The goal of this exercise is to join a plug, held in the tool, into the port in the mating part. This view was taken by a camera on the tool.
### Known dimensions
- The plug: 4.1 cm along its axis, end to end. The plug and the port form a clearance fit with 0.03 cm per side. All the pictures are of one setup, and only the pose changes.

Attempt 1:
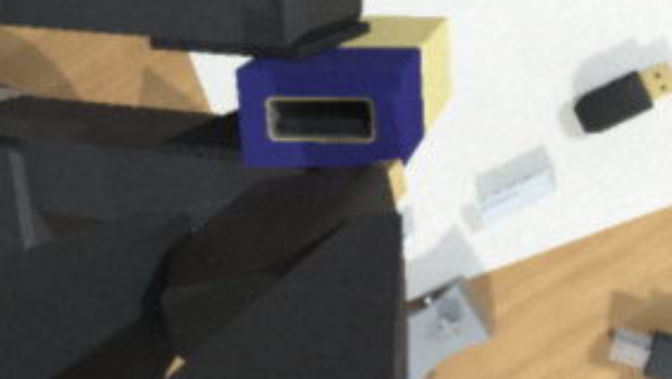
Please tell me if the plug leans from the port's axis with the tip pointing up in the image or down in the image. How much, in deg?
down, 3°

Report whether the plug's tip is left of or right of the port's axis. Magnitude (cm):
right, 0.4 cm

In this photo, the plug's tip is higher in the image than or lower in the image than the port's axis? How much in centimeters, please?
lower, 0.8 cm
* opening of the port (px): (320, 119)
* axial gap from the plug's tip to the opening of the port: 0.0 cm

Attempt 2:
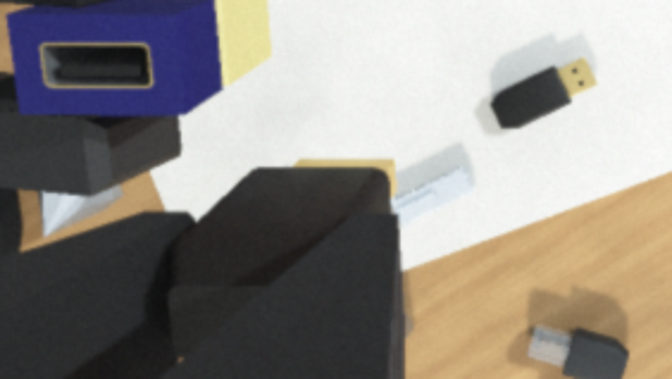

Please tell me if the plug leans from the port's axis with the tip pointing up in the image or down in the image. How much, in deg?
0°

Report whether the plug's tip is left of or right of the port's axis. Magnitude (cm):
right, 3.0 cm

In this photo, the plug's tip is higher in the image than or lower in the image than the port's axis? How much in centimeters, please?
lower, 1.4 cm
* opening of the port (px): (96, 65)
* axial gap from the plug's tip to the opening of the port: 0.1 cm

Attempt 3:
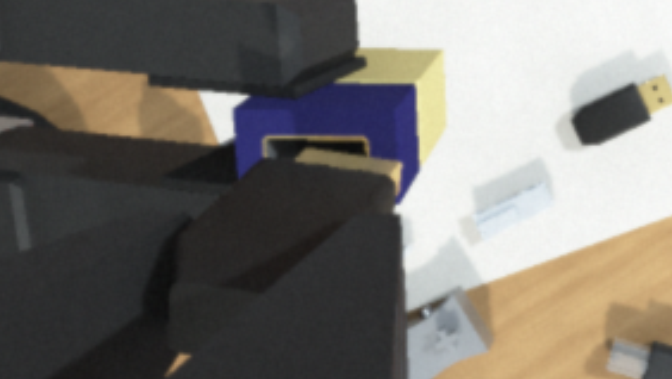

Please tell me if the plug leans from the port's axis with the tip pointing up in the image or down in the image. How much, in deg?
0°

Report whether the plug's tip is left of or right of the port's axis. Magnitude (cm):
right, 0.4 cm

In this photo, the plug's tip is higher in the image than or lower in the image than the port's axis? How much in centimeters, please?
lower, 0.2 cm
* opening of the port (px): (316, 157)
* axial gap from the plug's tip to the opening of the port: 0.1 cm
